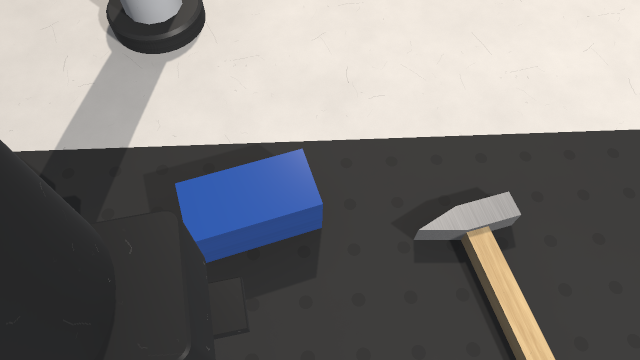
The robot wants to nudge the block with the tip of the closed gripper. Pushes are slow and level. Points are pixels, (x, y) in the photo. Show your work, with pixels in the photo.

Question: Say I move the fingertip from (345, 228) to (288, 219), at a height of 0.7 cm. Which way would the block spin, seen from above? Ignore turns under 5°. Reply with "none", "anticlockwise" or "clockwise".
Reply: Center of mass: (251, 206)
The line of the push goes through the center of mass.
That leaves almost no lever to turn it.
Answer: none
